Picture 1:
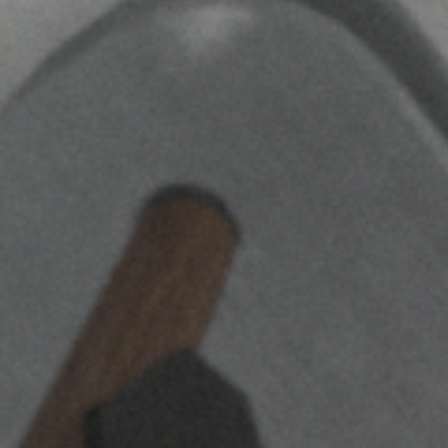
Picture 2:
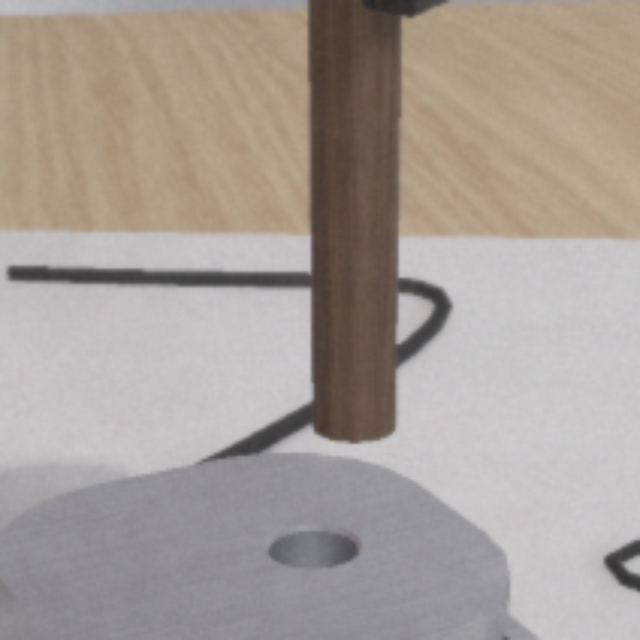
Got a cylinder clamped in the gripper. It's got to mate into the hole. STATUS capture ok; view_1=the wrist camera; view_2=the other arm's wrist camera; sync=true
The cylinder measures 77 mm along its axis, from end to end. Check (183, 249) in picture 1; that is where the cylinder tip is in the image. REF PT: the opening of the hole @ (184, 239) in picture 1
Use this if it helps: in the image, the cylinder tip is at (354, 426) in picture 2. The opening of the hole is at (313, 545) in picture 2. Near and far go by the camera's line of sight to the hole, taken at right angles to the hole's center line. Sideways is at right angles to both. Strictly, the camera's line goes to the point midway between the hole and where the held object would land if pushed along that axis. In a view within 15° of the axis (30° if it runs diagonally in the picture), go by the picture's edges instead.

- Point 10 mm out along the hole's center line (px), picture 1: (165, 278)
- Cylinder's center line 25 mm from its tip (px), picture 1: (127, 368)
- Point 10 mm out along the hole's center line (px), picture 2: (312, 463)
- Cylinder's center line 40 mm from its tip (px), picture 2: (355, 35)
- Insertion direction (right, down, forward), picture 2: [-0.01, 0.90, 0.43]
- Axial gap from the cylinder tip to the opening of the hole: 1.58 cm
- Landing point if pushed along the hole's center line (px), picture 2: (354, 559)
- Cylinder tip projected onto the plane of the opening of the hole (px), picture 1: (211, 188)
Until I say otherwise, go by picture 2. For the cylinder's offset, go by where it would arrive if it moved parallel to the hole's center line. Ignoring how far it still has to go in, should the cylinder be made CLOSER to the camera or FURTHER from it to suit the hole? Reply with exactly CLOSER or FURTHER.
FURTHER
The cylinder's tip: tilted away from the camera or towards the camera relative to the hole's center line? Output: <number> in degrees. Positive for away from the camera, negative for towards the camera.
0
